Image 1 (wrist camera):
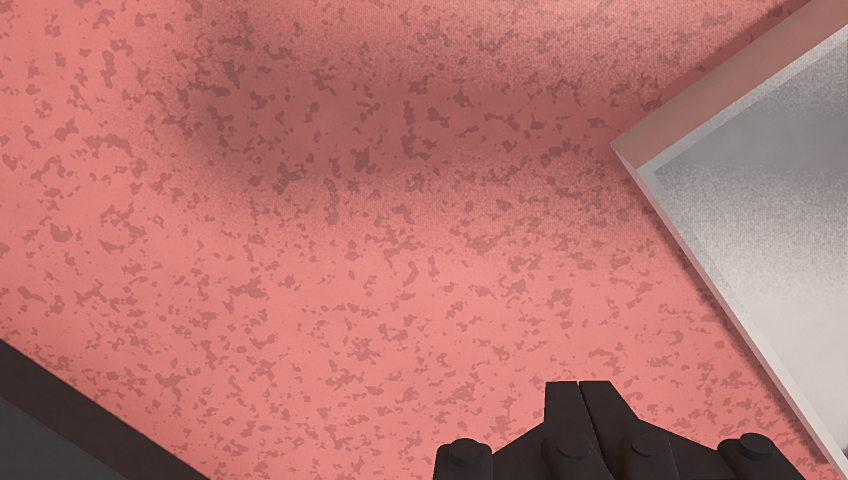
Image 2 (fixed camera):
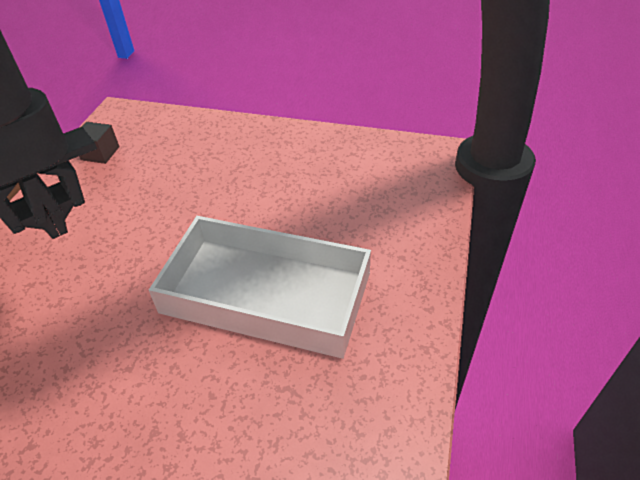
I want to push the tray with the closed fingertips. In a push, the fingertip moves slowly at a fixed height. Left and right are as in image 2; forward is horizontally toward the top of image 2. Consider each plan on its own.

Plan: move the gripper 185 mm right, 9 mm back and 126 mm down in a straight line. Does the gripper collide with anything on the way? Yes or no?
Yes

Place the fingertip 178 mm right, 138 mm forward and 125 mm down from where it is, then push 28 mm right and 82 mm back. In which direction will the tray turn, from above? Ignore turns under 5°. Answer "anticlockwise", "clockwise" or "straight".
clockwise

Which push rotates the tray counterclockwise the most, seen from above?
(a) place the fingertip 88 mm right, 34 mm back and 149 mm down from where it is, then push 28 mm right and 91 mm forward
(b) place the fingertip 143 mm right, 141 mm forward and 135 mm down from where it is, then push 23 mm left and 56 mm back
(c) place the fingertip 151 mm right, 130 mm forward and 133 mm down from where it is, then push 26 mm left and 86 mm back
(b)
